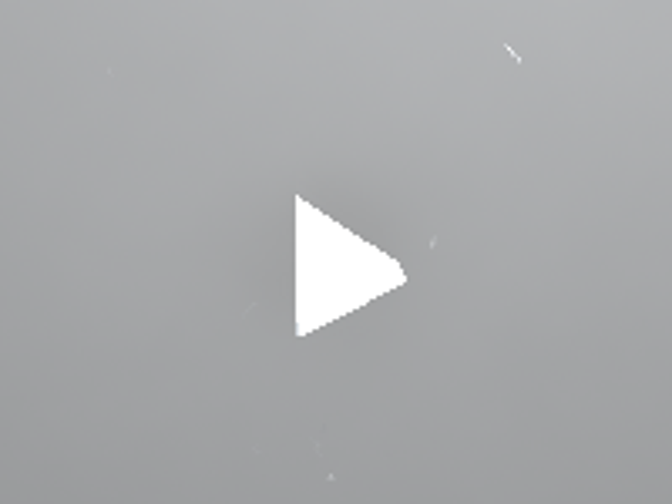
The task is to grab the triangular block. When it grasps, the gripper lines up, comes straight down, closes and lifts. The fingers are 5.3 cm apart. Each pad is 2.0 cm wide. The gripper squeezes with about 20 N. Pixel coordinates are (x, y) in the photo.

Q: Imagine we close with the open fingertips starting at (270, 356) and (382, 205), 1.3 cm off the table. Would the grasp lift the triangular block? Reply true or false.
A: true
